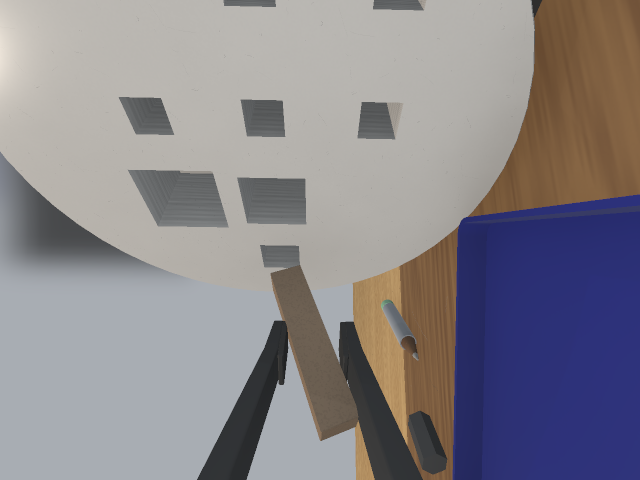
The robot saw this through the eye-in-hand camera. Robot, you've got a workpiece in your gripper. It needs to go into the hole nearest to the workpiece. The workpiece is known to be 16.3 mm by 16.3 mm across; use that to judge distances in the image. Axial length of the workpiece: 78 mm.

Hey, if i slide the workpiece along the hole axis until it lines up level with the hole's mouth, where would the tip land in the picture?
x=288, y=255

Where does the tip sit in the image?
x=286, y=277

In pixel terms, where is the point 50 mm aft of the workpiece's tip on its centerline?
x=316, y=363

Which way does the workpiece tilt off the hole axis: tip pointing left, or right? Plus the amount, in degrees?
left, 20°

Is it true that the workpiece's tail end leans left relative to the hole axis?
no

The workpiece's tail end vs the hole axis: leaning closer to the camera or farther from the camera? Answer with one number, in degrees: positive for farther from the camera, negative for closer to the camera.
-5

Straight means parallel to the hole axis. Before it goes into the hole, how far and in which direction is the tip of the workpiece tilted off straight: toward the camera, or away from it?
5° away from the camera

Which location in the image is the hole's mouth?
x=280, y=257

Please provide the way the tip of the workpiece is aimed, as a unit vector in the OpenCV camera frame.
[-0.34, -0.71, 0.62]

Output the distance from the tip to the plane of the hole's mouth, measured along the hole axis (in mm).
14.7 mm

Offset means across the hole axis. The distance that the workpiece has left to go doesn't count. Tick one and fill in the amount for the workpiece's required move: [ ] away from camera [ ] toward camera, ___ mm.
Away from camera, 1.7 mm

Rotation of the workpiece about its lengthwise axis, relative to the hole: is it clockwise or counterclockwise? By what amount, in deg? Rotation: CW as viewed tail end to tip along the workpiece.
0°
